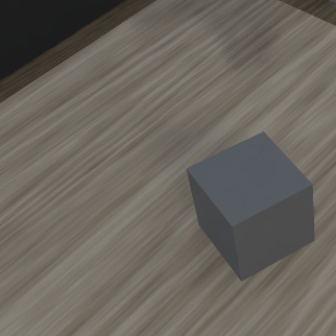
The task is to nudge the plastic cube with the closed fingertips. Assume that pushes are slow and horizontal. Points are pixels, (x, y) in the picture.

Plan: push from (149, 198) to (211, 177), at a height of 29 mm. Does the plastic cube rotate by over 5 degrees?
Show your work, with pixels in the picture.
In the picture, it goes mostly right.
The center of mass is at (252, 205). Projected to the push's height, it's at (250, 191).
The push's line passes above the center of mass.
Pushing right, above the center of mass, turns it clockwise.
Answer: Yes.
